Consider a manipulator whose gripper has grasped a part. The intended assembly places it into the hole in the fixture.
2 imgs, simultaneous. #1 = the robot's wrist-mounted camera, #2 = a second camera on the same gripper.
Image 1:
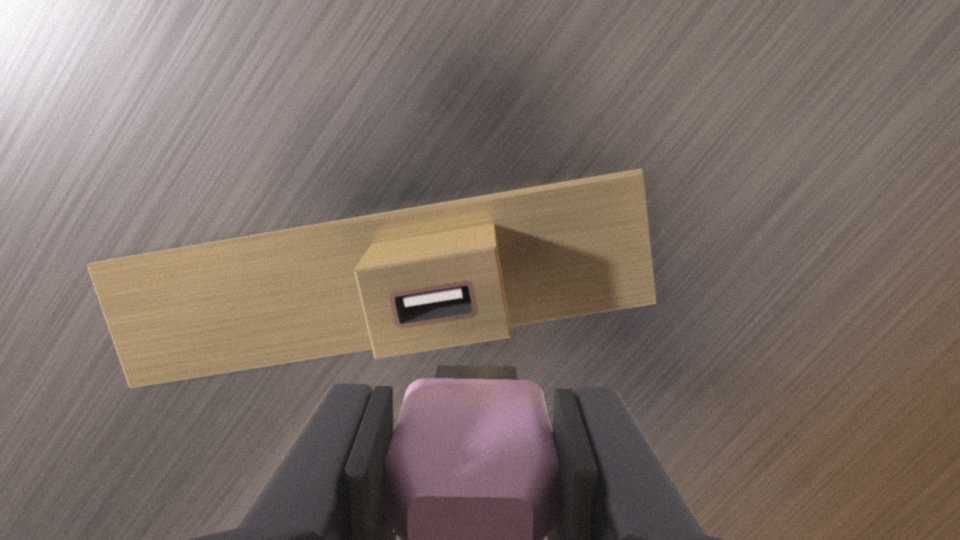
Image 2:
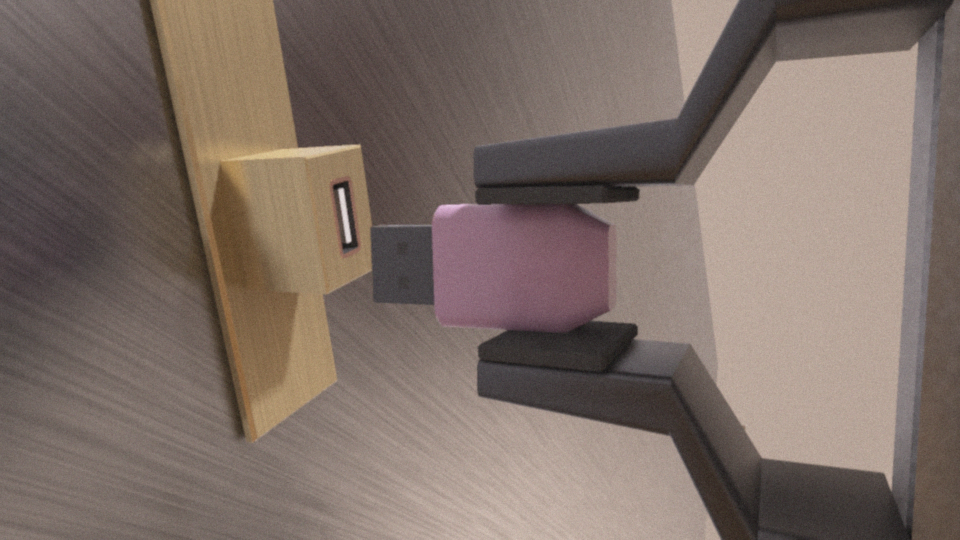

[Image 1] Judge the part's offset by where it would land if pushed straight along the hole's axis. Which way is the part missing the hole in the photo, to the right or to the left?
It's missing it to the right.

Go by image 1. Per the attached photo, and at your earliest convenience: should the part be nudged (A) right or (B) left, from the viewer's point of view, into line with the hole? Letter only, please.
B

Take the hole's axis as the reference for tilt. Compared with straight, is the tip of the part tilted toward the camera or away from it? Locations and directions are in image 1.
The tip is tilted 3.4° away from the camera.

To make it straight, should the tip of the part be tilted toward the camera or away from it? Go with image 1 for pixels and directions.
The tip should be tilted 3.4° toward the camera.

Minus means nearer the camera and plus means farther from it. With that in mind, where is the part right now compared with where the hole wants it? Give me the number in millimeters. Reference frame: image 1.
+7.1 mm

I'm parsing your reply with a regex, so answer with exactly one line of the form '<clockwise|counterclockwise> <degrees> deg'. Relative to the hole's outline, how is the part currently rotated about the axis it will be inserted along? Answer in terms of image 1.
clockwise 10.6 deg

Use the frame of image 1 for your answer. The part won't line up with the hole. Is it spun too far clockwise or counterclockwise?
It's spun 10.6° too far clockwise.
